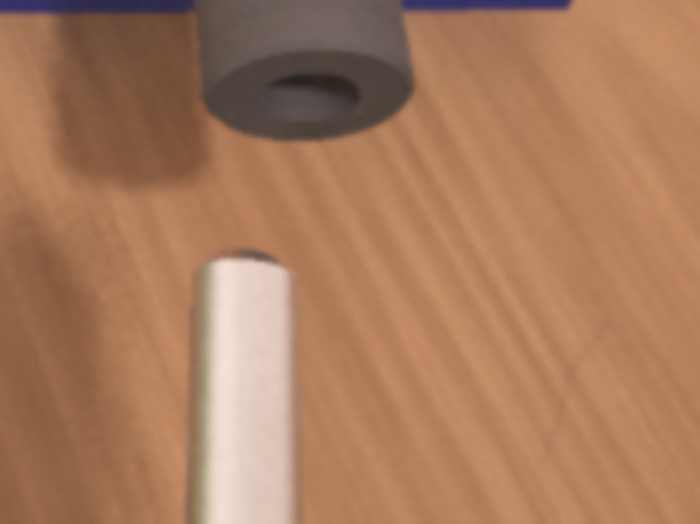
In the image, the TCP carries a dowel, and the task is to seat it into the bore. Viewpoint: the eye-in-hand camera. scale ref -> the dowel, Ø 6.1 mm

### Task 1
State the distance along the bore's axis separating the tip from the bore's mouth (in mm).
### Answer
11.2
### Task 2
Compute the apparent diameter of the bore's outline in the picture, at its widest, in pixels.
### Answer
105
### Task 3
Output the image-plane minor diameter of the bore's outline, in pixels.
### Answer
48
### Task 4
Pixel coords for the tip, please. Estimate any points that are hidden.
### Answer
(245, 262)
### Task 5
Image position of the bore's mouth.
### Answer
(308, 97)
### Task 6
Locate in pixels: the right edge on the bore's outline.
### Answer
(361, 94)
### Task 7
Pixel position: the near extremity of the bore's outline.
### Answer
(306, 73)
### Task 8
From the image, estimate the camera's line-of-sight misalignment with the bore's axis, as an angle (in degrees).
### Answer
64
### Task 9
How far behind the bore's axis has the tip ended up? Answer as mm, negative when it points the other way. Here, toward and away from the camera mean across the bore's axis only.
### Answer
-2.3
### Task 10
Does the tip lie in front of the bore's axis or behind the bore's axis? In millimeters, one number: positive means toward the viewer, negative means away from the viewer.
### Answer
2.3
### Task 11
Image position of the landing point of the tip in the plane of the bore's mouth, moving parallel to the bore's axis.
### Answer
(228, 86)
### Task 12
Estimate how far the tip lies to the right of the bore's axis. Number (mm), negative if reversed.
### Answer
-4.8
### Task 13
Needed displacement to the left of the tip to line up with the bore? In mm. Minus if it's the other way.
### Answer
-4.8
